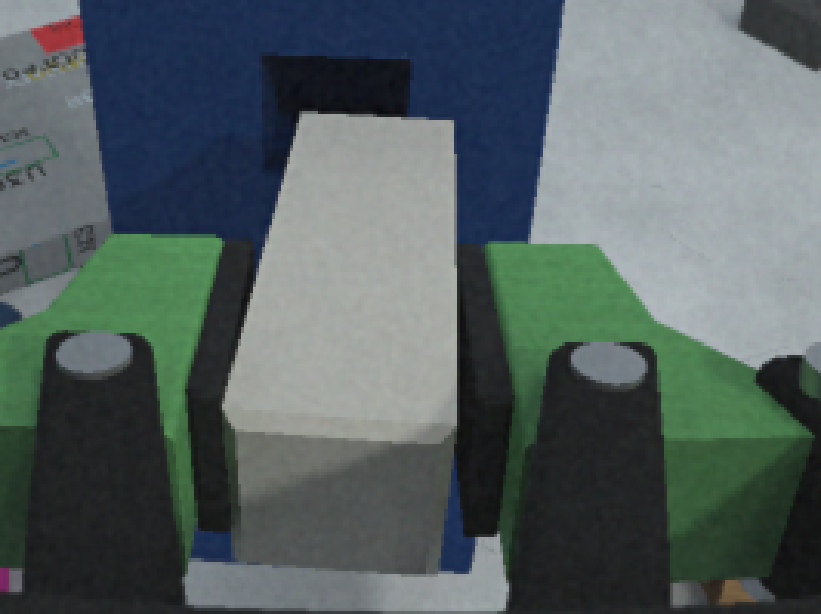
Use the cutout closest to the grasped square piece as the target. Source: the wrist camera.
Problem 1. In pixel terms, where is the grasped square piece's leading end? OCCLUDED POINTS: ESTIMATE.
(375, 178)
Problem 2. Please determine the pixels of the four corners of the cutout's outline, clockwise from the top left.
(260, 54), (412, 59), (405, 182), (264, 176)
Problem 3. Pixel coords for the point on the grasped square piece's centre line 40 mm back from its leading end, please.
(340, 467)
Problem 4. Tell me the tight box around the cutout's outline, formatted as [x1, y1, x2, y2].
[260, 54, 412, 182]
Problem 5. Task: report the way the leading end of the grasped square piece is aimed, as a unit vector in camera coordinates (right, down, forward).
[0.07, -0.53, 0.84]
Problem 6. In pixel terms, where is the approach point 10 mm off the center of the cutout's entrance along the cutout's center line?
(329, 177)
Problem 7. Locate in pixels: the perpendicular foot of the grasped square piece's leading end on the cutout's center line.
(331, 162)
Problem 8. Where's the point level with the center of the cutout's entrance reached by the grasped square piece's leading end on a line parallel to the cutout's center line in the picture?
(377, 135)
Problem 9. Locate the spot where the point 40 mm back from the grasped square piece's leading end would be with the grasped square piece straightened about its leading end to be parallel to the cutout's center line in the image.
(360, 516)
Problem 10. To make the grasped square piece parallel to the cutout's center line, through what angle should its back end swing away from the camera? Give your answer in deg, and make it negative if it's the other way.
+7
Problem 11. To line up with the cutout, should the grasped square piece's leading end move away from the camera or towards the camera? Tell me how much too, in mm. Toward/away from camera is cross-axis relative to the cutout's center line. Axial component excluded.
Towards, 1.5 mm
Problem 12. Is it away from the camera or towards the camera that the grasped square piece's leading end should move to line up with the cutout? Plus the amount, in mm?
Towards, 1.5 mm
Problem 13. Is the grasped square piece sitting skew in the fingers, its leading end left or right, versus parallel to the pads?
Right
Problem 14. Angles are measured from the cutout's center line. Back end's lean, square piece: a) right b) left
b
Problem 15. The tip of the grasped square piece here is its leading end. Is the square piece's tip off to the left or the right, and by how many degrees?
The right, 2°
